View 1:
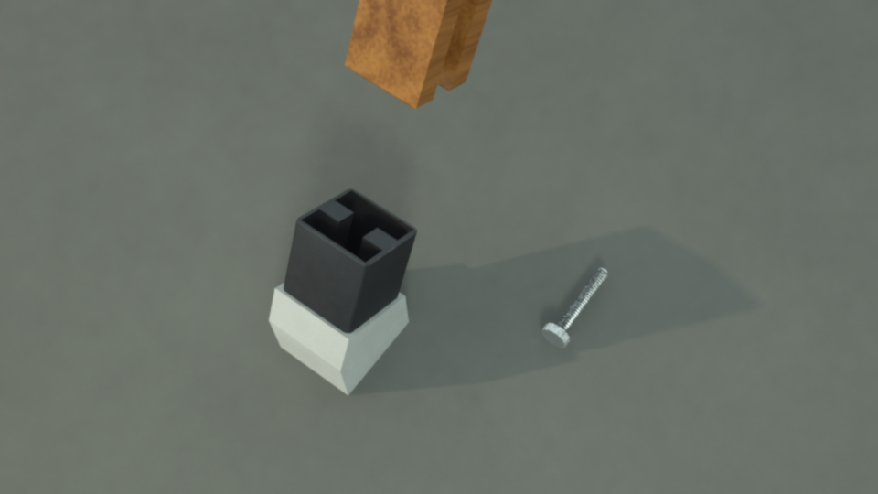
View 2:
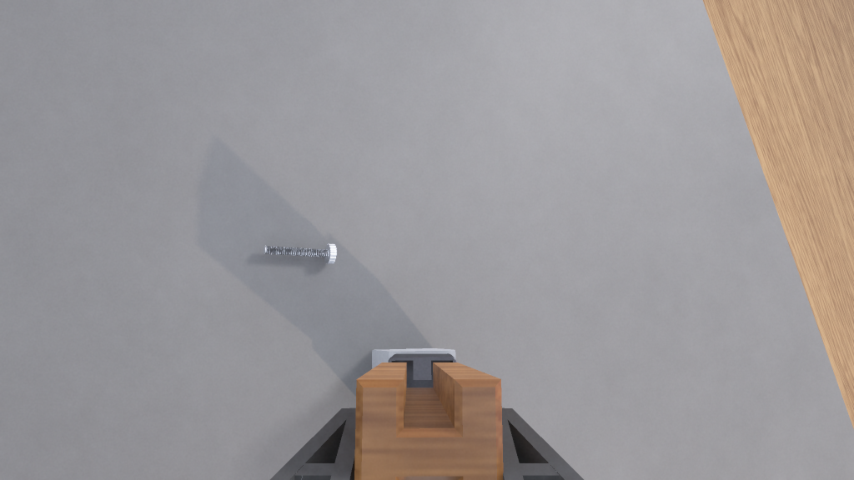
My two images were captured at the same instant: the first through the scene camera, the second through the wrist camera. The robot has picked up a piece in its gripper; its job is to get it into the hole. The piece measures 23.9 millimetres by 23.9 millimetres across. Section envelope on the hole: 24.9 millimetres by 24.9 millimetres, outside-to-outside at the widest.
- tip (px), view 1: [405, 77]
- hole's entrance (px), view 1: [358, 224]
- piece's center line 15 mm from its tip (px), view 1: [419, 28]
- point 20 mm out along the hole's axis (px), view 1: [371, 171]
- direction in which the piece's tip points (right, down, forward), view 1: [-0.26, 0.74, 0.62]
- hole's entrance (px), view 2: [422, 391]
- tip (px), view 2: [419, 401]
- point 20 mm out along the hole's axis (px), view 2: [422, 397]
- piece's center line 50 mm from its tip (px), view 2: [423, 422]
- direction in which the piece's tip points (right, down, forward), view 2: [-0.03, 0.18, 0.98]
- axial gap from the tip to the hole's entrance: 52 mm
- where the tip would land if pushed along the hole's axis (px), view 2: [420, 384]
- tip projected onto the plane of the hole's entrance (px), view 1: [366, 228]

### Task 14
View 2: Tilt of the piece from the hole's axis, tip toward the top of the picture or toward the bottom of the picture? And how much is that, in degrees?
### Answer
down, 2°

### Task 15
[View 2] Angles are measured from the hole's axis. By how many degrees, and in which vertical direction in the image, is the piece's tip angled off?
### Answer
2° down

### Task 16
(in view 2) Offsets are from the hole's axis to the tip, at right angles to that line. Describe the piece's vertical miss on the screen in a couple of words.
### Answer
Too far up

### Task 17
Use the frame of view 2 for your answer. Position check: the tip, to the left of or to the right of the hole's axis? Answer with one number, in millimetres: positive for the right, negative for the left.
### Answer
-1

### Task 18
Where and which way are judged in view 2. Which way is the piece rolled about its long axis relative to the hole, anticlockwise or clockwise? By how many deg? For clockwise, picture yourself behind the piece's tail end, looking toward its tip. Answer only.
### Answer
0°

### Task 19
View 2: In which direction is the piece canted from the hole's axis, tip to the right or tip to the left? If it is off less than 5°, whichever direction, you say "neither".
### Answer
neither
